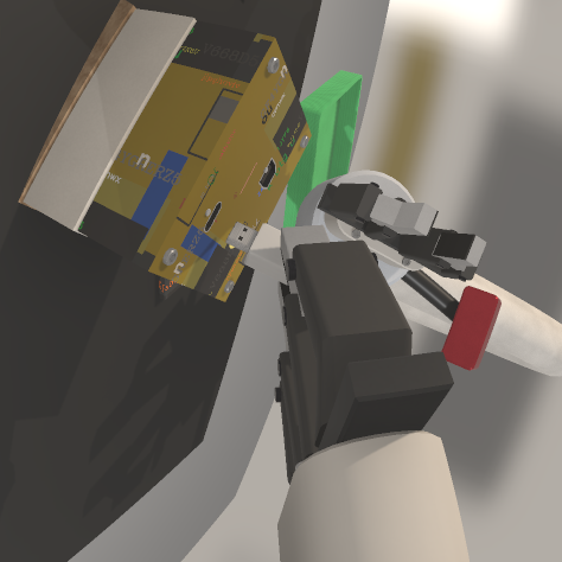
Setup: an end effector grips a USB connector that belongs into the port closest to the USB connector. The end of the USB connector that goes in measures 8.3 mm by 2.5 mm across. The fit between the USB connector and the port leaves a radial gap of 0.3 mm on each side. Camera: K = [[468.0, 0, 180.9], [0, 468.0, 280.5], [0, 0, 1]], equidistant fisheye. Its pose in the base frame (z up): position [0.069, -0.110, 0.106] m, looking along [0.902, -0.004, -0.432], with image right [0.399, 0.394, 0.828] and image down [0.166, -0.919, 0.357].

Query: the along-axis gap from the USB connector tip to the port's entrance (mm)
4.3 mm

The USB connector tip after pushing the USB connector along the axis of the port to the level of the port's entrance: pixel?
(218, 225)

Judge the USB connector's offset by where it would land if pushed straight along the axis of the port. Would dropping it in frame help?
No

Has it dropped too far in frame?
Yes

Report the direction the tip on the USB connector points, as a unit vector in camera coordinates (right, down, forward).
[-0.89, -0.44, 0.14]

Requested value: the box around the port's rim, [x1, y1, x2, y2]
[204, 202, 221, 231]

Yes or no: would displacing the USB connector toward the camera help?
Yes

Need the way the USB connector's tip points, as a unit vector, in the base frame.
[-0.31, 0.06, -0.95]

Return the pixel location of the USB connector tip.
(231, 231)

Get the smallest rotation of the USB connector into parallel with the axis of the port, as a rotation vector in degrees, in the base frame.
[2, -18, -2]

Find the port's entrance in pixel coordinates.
(213, 216)

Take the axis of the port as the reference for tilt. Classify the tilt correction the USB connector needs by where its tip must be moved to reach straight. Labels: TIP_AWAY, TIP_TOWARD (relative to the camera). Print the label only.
TIP_AWAY

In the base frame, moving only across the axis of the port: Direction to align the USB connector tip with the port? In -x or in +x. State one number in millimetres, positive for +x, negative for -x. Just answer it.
-6.0

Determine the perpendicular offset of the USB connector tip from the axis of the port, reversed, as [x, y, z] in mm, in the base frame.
[-6.0, 0.9, 0.1]

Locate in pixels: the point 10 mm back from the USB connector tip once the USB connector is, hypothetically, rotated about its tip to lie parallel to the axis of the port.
(261, 246)

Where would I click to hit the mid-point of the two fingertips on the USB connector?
(299, 260)

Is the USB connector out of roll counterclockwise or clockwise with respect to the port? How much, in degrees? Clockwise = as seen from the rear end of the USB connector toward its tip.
clockwise, 36.2 degrees

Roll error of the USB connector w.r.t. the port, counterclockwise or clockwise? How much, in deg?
clockwise, 36.2 degrees

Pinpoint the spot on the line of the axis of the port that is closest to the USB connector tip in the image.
(226, 222)
